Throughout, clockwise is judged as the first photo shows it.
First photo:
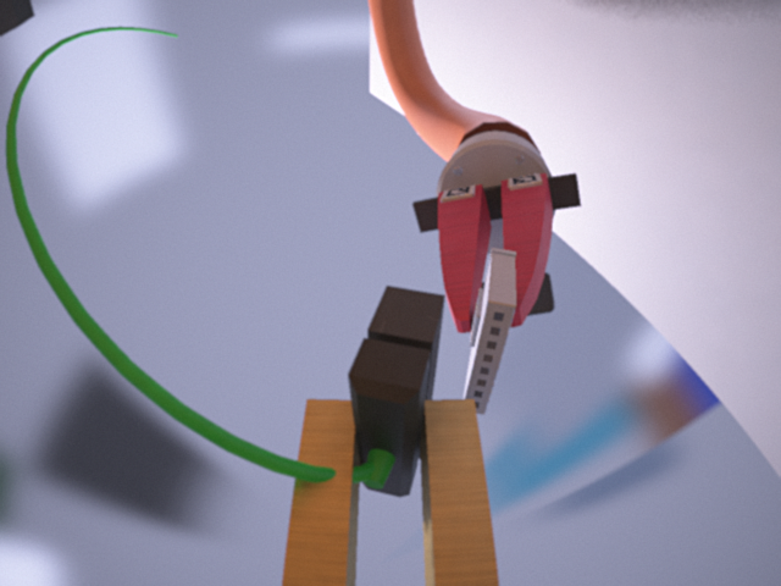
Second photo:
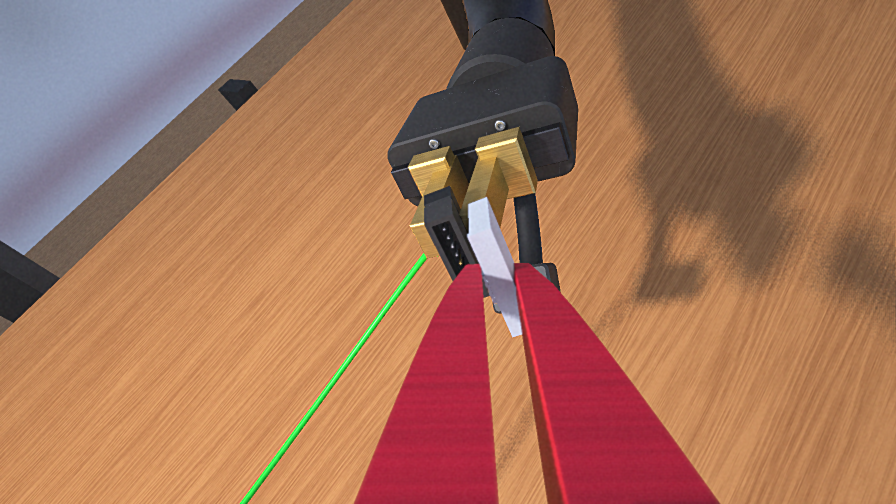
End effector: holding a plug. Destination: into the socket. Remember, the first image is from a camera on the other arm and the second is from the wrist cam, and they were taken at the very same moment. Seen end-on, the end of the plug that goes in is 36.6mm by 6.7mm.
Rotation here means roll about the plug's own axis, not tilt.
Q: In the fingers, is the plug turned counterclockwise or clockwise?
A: Clockwise
